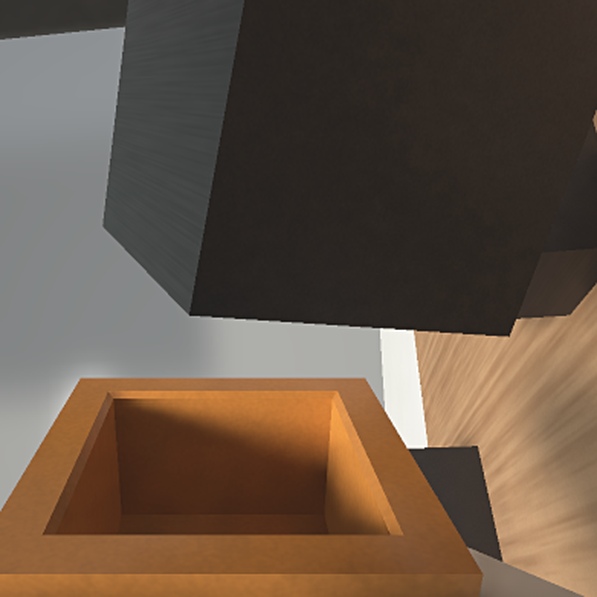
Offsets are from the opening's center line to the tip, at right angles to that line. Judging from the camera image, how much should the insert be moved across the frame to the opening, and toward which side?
8 mm toward the left
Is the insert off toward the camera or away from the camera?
toward the camera
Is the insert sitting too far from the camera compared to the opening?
No
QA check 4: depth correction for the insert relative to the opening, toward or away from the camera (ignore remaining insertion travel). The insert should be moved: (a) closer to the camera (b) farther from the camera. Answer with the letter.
b
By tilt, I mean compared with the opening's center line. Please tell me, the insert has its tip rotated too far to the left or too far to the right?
Too far to the left.
